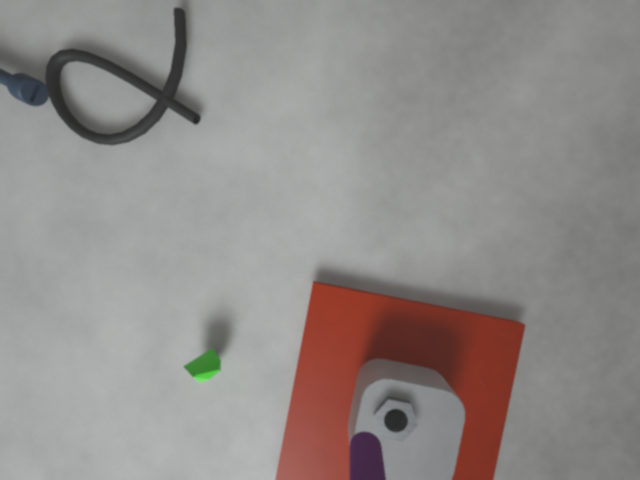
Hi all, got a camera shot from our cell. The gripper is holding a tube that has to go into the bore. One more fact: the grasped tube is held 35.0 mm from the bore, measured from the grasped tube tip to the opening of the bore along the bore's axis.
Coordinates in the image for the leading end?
x=365, y=446
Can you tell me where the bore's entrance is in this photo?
x=395, y=420
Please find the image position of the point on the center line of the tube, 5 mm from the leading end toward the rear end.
x=366, y=459
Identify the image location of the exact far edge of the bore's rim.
x=399, y=432
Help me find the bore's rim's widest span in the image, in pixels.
24
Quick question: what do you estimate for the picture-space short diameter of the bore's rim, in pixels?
24
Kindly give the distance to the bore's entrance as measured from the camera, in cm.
15.5 cm
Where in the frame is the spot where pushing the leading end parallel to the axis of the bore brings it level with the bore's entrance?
x=355, y=388
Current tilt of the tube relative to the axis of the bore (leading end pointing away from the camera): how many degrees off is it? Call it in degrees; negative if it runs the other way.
-1
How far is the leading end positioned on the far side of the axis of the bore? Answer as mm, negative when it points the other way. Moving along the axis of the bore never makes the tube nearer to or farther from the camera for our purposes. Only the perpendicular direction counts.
-19.3
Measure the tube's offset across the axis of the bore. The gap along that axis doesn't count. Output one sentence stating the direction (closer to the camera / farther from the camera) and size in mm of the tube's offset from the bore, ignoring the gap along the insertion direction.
The tube is 19.3 mm closer to the camera.
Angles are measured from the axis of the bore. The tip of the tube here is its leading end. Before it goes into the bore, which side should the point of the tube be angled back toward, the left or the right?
It should be angled back toward the left.
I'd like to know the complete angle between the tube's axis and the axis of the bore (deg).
5
